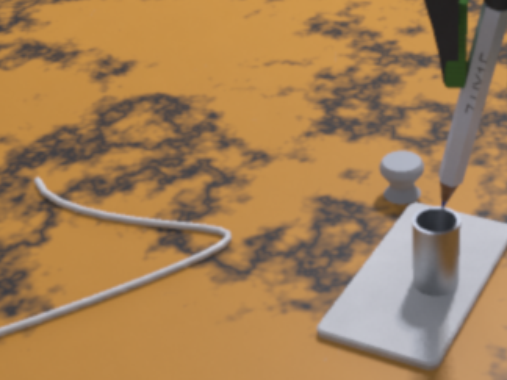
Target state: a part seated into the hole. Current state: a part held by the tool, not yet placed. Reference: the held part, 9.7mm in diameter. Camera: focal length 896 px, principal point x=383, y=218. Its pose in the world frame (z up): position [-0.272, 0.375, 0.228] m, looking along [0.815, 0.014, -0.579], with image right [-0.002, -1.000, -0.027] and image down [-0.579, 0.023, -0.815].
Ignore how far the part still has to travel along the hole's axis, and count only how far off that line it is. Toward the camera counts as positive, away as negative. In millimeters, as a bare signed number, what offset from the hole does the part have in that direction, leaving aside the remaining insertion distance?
-8.4

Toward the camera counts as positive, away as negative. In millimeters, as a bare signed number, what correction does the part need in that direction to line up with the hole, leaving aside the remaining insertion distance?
8.4

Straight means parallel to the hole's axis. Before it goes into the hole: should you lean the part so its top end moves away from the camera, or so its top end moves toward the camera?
away

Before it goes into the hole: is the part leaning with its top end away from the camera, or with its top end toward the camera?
toward

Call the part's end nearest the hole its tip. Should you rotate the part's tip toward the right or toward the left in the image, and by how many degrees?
Toward the right, 11°

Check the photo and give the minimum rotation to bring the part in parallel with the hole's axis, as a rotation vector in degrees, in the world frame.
[-10, 8, 0]

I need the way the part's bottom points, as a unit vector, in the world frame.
[0.14, 0.18, -0.97]

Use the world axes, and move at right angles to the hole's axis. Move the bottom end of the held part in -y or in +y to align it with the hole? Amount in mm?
+y, 2.9 mm

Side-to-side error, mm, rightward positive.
2.4 mm

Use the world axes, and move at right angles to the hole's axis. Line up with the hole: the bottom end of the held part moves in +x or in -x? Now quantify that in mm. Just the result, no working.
-x, 8.2 mm

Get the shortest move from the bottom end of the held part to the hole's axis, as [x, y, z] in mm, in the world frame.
[-8.2, 2.9, 0.0]

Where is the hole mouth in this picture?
x=436, y=220

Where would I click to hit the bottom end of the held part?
x=442, y=206

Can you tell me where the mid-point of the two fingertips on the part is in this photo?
x=486, y=82

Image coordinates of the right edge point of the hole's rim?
x=457, y=220

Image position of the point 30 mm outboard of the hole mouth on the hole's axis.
x=436, y=151

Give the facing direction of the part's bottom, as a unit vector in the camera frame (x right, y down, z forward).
[-0.15, 0.72, 0.68]

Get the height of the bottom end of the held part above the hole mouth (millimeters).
0.3 mm

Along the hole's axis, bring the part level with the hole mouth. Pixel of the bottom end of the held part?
x=442, y=207
